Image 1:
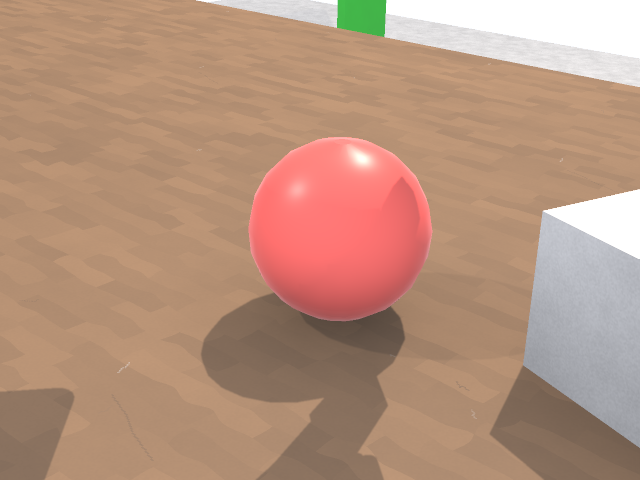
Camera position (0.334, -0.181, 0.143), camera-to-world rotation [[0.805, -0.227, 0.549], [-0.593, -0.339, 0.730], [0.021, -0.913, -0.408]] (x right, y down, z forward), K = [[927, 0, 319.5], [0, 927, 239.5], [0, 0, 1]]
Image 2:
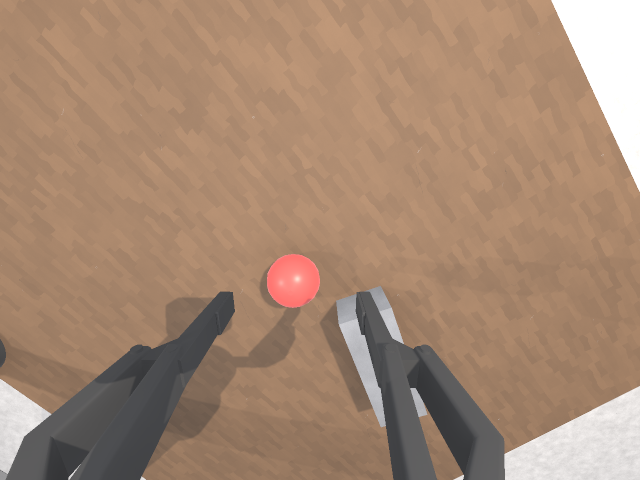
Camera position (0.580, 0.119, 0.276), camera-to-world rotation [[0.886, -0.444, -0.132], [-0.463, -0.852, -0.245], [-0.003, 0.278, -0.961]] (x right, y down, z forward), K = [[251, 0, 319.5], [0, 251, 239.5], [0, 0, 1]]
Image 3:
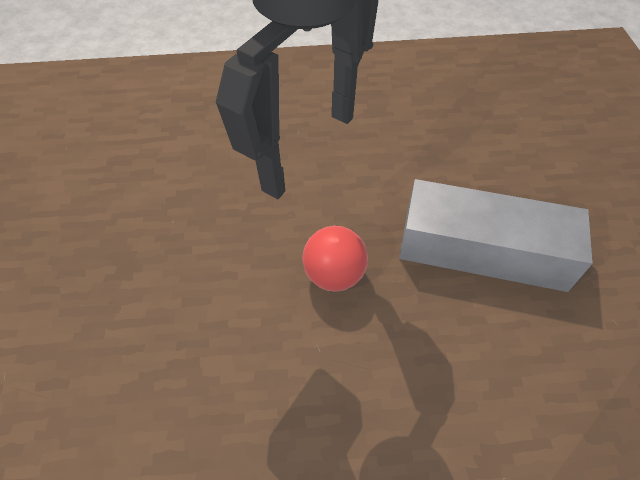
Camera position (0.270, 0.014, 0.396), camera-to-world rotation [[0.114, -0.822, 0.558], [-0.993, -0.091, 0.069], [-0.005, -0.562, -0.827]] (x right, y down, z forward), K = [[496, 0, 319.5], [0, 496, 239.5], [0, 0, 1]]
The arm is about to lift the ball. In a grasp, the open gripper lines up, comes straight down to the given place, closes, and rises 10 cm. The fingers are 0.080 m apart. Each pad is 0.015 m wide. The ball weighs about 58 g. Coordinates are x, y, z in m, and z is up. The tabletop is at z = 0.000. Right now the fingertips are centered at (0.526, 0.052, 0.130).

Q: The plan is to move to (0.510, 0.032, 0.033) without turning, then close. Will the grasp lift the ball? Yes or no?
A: Yes

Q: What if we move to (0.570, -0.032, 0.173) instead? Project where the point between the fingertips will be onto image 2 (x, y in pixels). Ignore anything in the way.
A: (432, 430)

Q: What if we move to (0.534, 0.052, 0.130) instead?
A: (305, 296)
